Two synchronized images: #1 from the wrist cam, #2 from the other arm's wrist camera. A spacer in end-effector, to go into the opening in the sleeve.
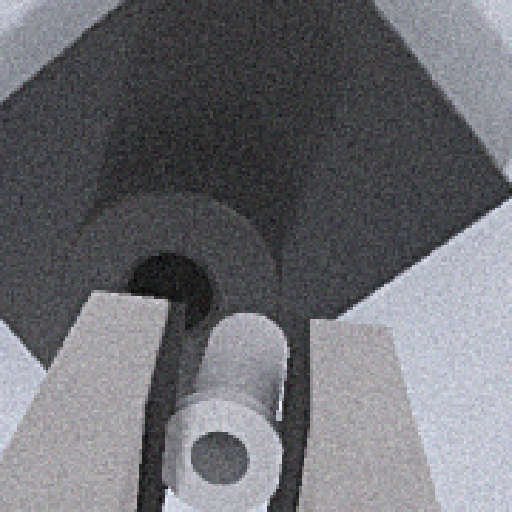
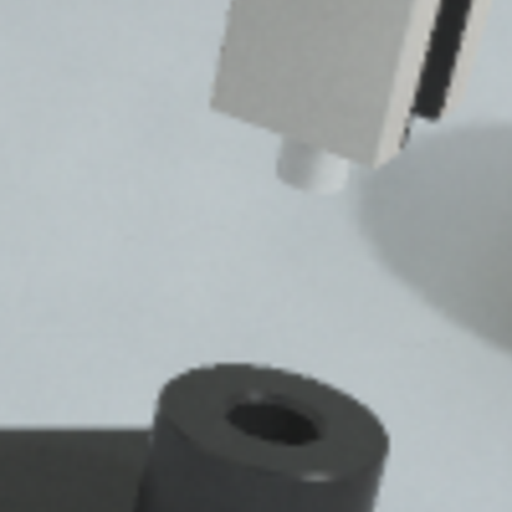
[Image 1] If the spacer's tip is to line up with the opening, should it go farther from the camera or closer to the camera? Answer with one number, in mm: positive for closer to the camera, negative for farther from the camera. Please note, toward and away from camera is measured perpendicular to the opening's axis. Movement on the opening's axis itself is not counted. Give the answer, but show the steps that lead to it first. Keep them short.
Image 1: tip at [248, 349], opening at [168, 296]
Image 2: tip at [310, 177], opening at [274, 417]
Let g be the gap along the axis, d the offset away from image 1's camera, and s the offset to the right in image 1
s ≈ 8.2 mm
In image 1 it looks 2.7 mm out along the axis: 0.37 g + 0.92 d - 0.07 s = 2.7
In image 2 it looks 23.5 mm out along the axis: 0.9 g - 0.16 d + 0.41 s = 23.5
Solving: g = 21.5 mm, d = -5.1 mm
Answer: -5.1
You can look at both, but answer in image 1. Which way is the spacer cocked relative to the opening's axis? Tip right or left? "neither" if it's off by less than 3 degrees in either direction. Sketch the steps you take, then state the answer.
Tip at [248, 349]
20 mm back along its center line: [219, 458]
If it were straight, that would be at [237, 460]
The difference has a component of 17.6 px left
At about 13.84 px/mm, that's 17.6 / 13.84 = 1.3 mm
Its rear end leans asin(1.3 / 20) = 4° that way, so its tip points right
Answer: right
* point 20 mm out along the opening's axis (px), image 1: [147, 377]
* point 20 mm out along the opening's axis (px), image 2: [317, 232]
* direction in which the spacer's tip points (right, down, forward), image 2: [-0.13, 0.86, 0.49]
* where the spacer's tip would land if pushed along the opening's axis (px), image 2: [265, 372]
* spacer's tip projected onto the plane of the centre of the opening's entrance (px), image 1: [256, 265]
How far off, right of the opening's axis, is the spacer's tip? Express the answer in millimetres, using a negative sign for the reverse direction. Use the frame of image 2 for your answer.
-1.8
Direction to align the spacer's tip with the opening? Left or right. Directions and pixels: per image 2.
right
